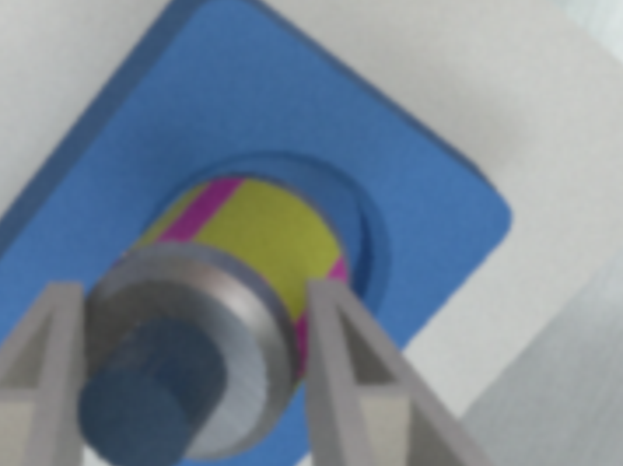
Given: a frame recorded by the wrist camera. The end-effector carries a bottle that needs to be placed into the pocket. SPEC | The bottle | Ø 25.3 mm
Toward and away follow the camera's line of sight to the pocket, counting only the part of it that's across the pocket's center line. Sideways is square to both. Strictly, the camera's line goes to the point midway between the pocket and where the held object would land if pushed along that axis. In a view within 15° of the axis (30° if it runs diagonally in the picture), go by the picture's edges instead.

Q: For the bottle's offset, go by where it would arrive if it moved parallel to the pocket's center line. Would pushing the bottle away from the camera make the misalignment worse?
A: No
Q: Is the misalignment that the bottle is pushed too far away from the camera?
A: No
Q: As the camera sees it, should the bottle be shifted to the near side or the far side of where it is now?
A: the far side
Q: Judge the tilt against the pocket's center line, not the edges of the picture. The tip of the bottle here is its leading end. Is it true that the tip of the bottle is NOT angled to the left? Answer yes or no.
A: yes
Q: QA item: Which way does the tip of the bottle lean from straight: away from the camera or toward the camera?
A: The tip leans 12° away from the camera.
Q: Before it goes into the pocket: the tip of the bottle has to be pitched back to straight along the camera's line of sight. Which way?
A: Toward the lens
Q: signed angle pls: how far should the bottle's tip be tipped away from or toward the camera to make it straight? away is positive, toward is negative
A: -12°
